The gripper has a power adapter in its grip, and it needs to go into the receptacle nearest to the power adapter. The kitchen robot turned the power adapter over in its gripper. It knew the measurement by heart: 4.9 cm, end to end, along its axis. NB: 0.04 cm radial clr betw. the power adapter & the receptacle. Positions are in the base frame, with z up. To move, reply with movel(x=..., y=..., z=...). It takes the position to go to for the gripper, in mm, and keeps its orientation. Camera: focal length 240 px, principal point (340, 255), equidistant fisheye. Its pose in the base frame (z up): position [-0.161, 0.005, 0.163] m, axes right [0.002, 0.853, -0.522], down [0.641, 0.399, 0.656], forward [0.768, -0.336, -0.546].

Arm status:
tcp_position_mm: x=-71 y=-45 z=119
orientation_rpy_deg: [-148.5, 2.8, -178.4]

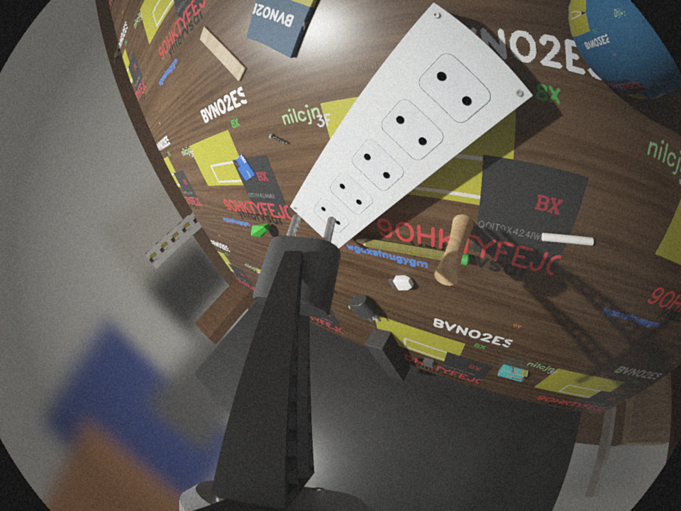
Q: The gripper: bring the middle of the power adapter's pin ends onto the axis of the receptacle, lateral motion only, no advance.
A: movel(x=-70, y=-42, z=119)
